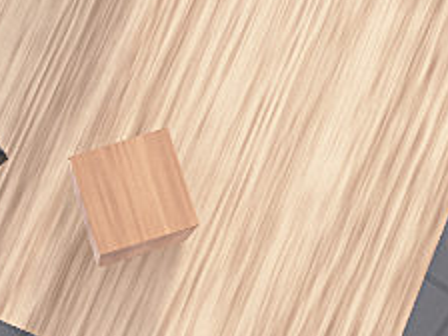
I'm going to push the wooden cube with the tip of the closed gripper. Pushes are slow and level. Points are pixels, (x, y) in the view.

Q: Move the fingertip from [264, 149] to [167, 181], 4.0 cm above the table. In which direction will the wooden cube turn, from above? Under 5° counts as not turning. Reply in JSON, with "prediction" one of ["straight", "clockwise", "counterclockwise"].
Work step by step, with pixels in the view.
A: In the view, it goes mostly left.
The center of mass is at [131, 201]. Projected to the push's height, it's at [133, 193].
The push's line passes through the center of mass.
Pushing left, through the center of mass, slides it with almost no turn.
Answer: {"prediction": "straight"}
